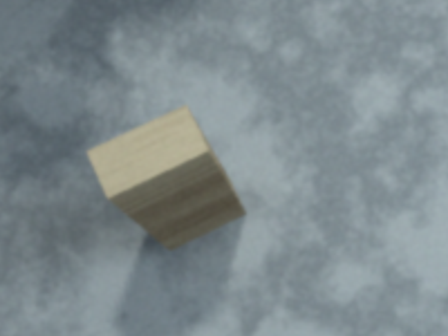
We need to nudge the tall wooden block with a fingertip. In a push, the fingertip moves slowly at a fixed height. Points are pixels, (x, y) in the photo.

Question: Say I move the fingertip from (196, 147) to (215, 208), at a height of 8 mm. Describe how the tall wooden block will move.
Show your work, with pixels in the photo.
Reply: In the photo, it goes mostly down.
The center of mass is at (177, 186). Projected to the push's height, it's at (197, 211).
The push's line passes right of the center of mass.
Pushing down, right of the center of mass, turns it clockwise.
Answer: It slides, and turns clockwise by about 35° (seen from above).
